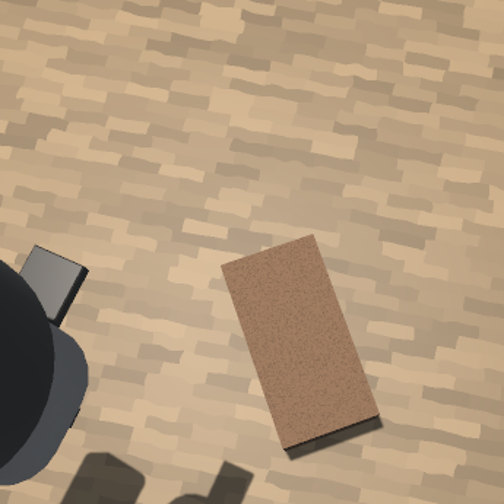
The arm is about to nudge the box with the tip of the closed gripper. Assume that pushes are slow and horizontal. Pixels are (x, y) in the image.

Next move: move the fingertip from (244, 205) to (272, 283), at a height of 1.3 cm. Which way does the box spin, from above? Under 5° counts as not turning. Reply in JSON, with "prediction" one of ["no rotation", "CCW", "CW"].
{"prediction": "no rotation"}
